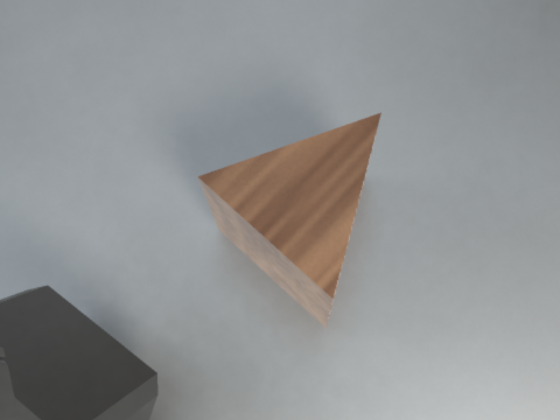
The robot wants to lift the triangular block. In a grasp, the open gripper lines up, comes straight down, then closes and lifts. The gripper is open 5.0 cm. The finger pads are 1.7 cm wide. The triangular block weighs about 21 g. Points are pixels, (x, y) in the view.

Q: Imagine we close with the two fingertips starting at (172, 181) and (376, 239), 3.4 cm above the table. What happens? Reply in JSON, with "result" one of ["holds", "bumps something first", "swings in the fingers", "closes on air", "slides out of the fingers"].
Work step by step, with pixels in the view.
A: Way in: clear.
The fingers overlap it by 1.0 cm from their tips.
Width at the pads: 3.5 cm
Once gripped, the pads press on it head-on.
Weight: about 21 g
Center of mass: (303, 220), 0.5 cm horizontally from the middle of where it's gripped
The pads can hold that.
Answer: {"result": "holds"}
